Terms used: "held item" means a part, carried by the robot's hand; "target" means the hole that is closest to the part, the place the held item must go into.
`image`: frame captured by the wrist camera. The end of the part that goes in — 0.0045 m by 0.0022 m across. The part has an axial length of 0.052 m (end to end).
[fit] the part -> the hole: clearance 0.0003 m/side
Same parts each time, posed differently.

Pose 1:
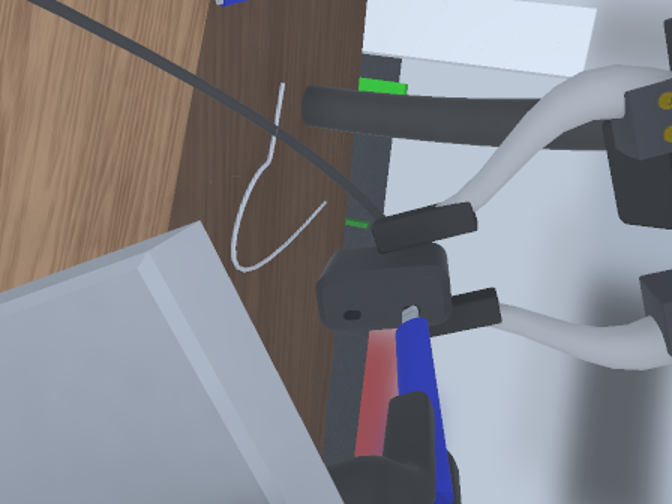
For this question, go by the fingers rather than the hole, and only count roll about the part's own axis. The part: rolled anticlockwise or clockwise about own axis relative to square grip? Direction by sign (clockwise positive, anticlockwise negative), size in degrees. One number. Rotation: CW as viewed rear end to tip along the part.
-13
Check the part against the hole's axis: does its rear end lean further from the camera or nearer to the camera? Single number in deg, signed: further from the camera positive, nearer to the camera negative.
+9
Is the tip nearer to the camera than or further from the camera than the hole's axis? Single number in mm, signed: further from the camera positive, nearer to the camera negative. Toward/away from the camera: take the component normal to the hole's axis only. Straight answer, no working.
-3.2
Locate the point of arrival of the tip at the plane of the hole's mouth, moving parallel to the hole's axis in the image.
[410, 299]
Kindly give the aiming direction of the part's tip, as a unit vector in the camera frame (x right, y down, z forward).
[-0.07, -0.45, 0.89]

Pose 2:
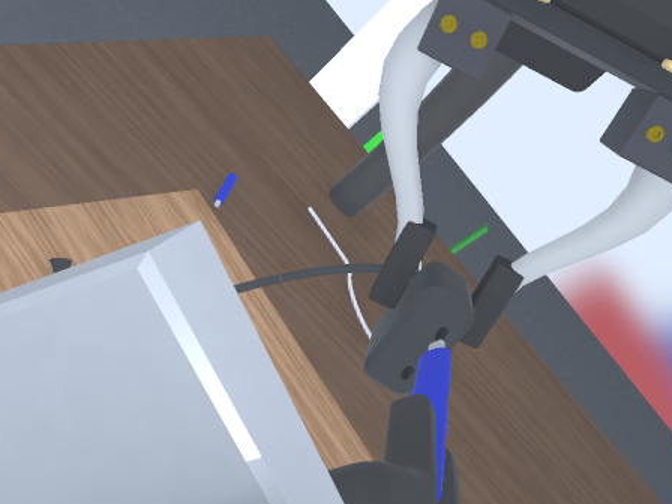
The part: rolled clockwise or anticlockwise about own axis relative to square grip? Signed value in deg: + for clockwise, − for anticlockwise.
-8
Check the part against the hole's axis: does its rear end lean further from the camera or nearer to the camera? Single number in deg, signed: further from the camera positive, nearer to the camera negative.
-4
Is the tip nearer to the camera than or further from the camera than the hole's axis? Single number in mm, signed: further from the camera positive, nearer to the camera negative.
-2.8
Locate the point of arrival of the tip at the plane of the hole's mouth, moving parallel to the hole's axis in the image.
[436, 325]
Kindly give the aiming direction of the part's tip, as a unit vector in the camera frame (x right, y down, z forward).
[0.11, -0.24, 0.97]

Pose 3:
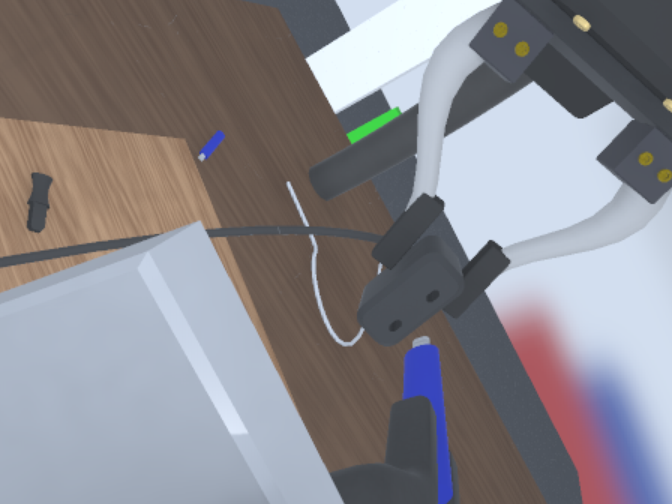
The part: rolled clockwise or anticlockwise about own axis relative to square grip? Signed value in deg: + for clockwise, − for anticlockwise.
+1
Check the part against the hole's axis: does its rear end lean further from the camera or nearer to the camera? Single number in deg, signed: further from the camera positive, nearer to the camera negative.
-1
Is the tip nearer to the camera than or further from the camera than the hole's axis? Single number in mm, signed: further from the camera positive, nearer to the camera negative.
-0.6
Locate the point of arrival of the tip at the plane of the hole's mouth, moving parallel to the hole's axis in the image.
[420, 294]
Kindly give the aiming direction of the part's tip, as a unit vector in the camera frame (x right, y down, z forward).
[0.00, -0.26, 0.97]

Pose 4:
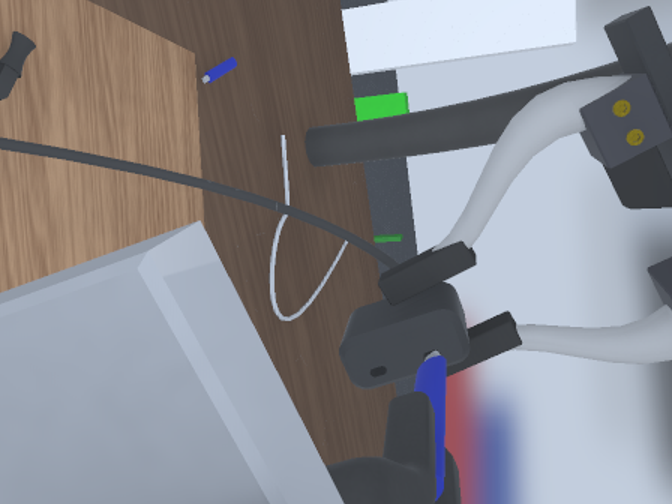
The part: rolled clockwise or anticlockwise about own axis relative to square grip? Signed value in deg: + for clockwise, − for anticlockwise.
-21
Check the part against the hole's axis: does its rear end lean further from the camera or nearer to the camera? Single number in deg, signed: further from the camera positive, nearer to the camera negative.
-8
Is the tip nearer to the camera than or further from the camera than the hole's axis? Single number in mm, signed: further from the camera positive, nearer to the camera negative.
-4.8
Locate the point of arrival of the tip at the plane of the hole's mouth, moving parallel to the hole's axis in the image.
[432, 340]
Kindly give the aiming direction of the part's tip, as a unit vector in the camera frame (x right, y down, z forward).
[0.07, -0.16, 0.98]

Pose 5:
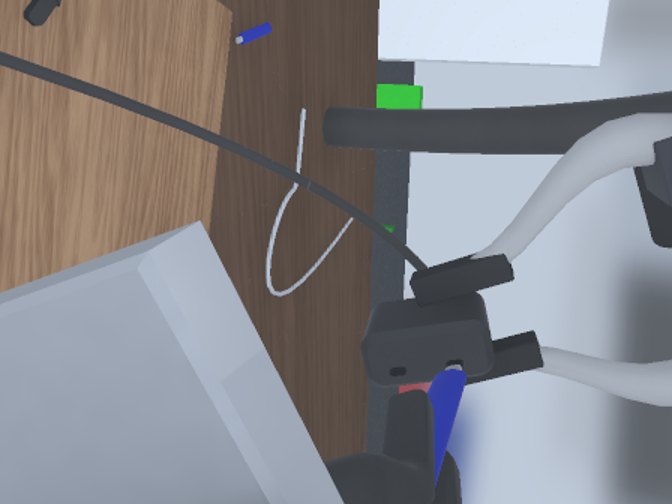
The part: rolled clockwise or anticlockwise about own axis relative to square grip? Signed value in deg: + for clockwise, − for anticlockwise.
-1
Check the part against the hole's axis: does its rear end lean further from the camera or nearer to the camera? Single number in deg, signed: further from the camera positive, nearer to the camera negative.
-12
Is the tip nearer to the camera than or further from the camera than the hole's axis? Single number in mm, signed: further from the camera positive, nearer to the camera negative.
-2.7
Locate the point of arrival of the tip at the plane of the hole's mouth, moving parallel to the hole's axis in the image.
[453, 355]
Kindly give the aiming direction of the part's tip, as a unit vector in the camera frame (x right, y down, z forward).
[0.22, -0.09, 0.97]

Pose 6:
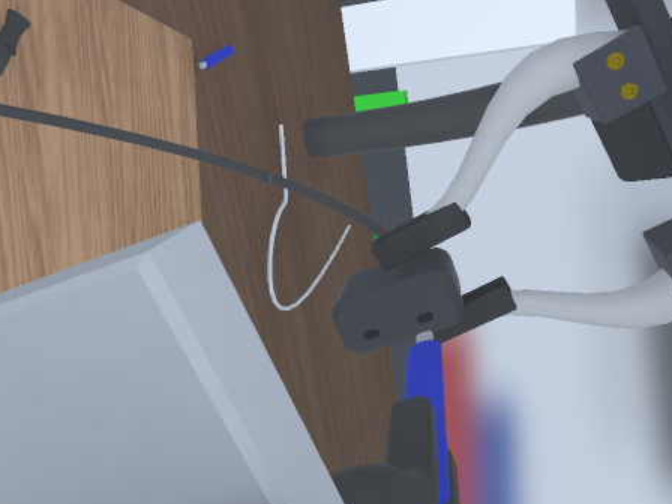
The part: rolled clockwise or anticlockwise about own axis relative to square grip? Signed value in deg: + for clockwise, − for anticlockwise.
0
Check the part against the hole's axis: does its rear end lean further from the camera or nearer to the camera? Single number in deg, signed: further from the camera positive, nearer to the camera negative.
0
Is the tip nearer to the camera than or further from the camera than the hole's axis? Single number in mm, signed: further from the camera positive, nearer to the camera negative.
0.0
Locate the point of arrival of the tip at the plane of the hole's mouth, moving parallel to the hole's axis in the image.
[424, 317]
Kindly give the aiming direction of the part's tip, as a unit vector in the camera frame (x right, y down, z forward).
[0.02, -0.29, 0.96]

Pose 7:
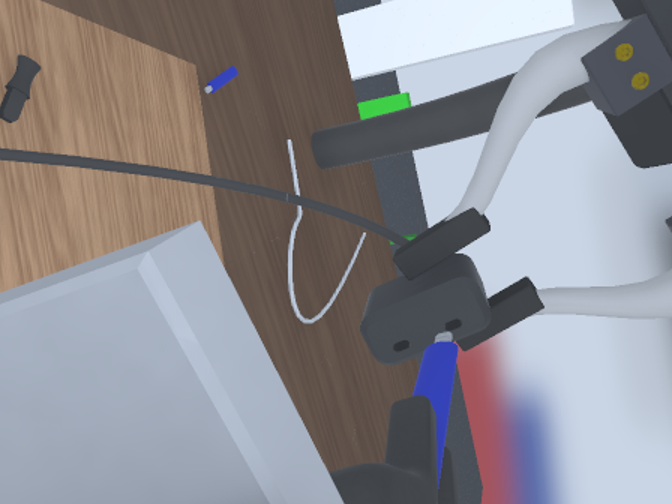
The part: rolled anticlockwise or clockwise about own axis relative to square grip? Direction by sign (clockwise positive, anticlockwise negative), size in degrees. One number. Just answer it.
0
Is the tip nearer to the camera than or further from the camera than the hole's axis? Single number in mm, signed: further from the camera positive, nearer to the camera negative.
-2.3
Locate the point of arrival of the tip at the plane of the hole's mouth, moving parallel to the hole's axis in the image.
[443, 318]
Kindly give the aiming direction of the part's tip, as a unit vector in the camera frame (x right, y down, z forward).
[0.16, -0.30, 0.94]

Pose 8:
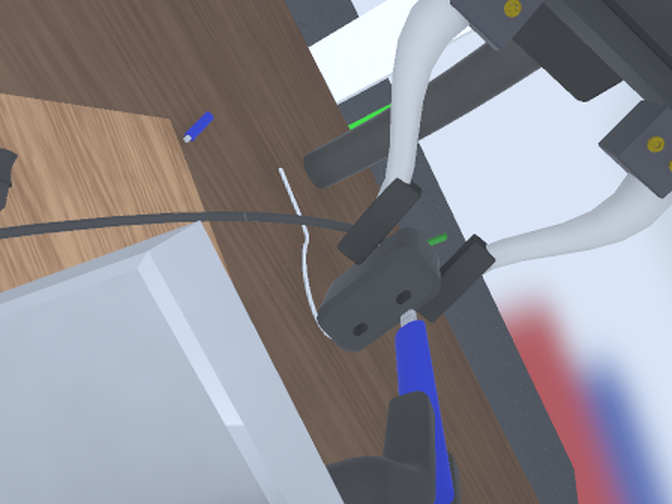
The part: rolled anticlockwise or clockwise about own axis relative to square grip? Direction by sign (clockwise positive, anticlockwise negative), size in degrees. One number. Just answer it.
-21
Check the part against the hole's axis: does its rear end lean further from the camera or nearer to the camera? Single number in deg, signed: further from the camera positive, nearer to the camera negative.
+7
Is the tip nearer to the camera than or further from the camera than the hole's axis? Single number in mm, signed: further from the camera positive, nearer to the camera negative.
-0.5
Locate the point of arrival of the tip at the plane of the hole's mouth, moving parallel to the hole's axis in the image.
[409, 296]
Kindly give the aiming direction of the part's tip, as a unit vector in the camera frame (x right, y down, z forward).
[-0.08, -0.42, 0.90]
